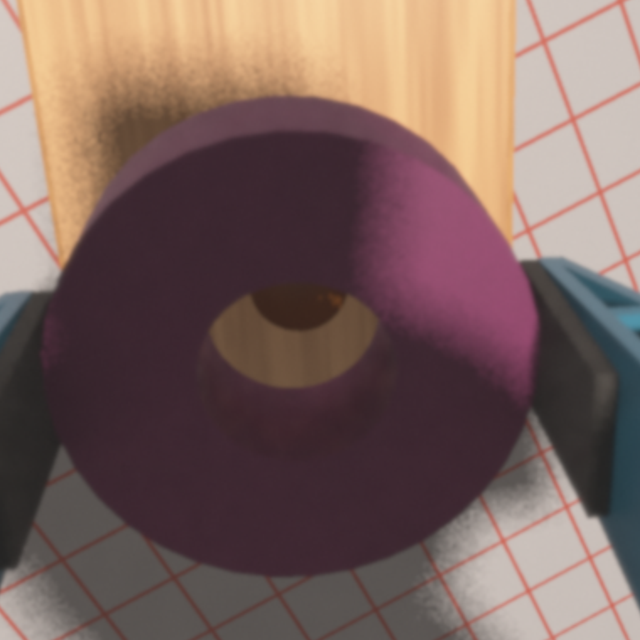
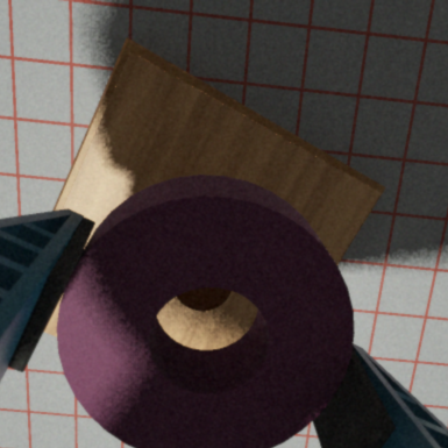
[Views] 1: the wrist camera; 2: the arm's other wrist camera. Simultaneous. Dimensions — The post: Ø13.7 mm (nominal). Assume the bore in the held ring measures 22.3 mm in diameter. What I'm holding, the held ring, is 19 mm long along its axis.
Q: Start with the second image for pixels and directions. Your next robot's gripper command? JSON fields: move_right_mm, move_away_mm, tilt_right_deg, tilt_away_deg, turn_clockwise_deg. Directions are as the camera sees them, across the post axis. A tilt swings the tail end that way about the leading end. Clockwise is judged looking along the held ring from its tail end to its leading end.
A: {"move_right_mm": -0.7, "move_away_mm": -0.6, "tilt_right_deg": 0, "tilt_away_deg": 1, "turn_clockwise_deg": 0}
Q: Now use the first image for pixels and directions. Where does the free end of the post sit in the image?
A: [299, 285]
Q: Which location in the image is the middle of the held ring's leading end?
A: [293, 310]
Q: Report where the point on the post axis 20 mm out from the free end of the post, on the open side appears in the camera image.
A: [302, 342]
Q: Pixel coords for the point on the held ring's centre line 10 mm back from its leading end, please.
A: [295, 342]
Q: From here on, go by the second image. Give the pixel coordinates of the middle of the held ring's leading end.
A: [207, 303]
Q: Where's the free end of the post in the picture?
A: [202, 284]
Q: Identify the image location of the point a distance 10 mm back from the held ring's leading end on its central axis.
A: [208, 322]
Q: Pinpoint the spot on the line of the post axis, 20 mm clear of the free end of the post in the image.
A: [205, 322]
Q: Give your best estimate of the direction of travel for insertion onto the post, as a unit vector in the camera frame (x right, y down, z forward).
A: [-0.12, -0.42, 0.90]
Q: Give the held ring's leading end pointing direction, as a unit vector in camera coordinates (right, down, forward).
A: [-0.11, -0.40, 0.91]
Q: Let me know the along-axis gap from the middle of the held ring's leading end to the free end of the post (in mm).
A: 10
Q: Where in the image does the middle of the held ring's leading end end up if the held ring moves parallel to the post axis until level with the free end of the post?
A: [206, 286]
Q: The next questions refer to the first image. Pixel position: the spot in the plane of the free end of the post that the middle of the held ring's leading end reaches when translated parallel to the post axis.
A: [292, 284]
